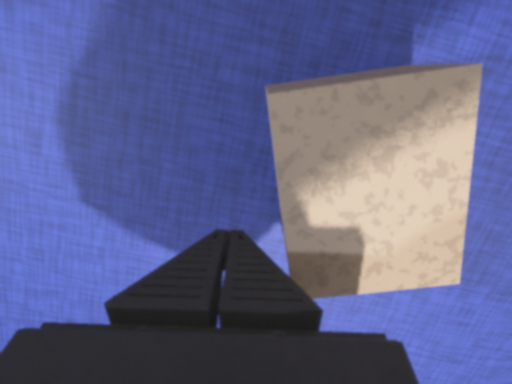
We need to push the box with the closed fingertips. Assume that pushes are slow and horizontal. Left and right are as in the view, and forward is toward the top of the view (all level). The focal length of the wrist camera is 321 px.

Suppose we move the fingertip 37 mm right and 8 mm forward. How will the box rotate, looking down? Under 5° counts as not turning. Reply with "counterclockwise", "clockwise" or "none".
counterclockwise
